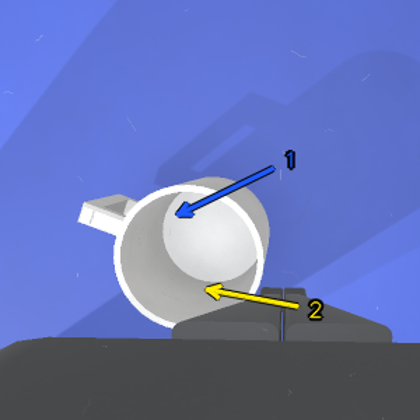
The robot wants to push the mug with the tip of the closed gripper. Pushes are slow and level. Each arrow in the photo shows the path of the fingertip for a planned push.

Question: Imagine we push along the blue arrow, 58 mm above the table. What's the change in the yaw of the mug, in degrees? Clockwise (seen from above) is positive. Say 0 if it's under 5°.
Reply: -31
